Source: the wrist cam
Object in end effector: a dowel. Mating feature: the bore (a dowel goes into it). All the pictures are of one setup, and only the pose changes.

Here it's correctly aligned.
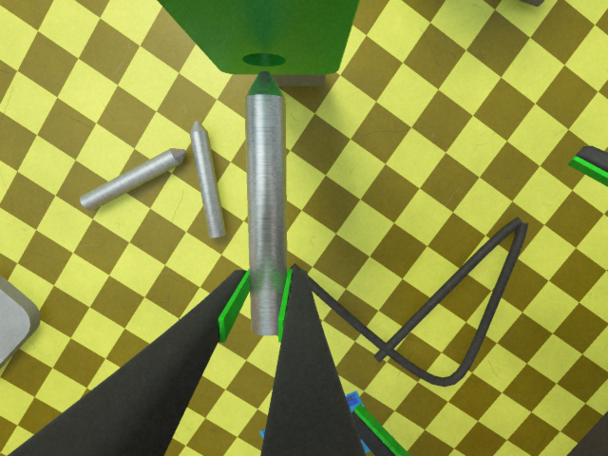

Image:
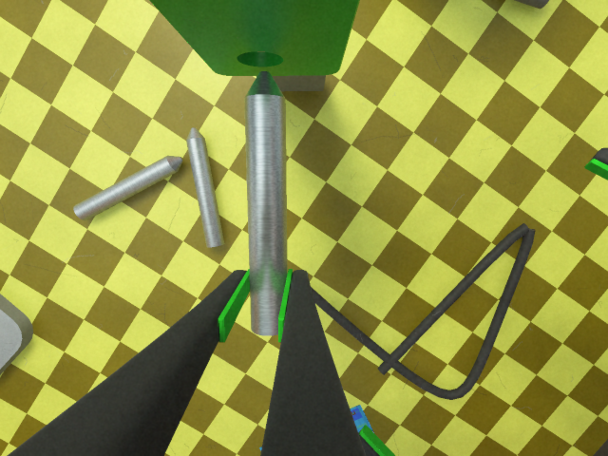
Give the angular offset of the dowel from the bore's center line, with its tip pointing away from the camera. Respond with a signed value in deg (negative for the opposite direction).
-1.2
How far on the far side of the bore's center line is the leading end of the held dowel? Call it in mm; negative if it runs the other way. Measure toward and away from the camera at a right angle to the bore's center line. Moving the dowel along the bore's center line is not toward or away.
6.5
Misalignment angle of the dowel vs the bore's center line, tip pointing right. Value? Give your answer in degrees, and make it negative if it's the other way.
0.3
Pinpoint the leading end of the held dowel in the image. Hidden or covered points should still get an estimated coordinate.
(264, 72)

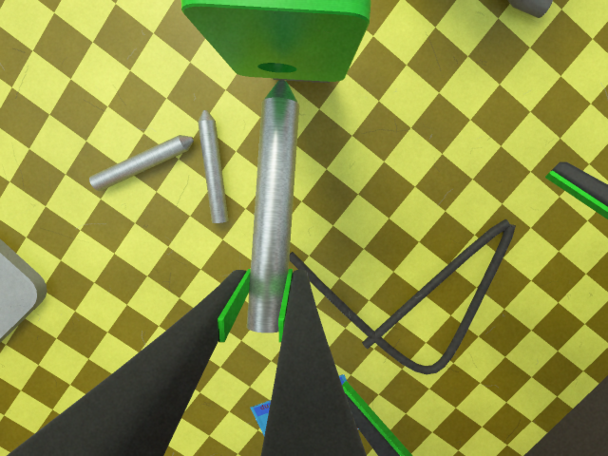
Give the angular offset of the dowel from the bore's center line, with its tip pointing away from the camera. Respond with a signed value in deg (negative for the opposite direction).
11.5
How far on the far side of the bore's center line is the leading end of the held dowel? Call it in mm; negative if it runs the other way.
-0.3
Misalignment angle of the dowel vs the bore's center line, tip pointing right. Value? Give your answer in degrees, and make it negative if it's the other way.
1.8
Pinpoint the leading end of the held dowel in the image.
(282, 82)

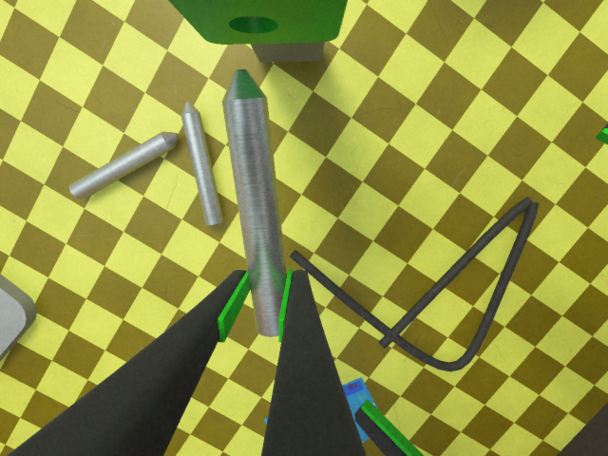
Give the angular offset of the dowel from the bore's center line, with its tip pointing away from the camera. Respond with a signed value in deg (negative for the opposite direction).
-6.6
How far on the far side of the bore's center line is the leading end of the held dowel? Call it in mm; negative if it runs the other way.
0.9
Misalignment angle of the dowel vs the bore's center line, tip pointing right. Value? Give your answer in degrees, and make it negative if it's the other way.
-4.4
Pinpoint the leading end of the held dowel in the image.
(240, 70)

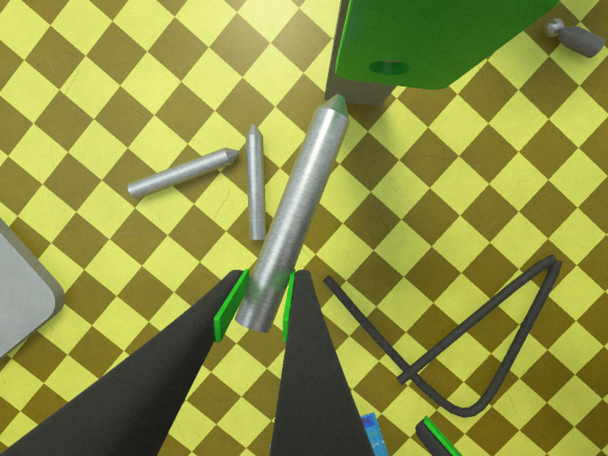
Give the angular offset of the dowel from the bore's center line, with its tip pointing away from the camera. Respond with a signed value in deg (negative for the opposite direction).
9.3
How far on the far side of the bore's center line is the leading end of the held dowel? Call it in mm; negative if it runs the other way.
5.2
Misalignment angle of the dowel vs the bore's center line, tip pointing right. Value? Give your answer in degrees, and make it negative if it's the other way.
13.4
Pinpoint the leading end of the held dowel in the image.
(340, 96)
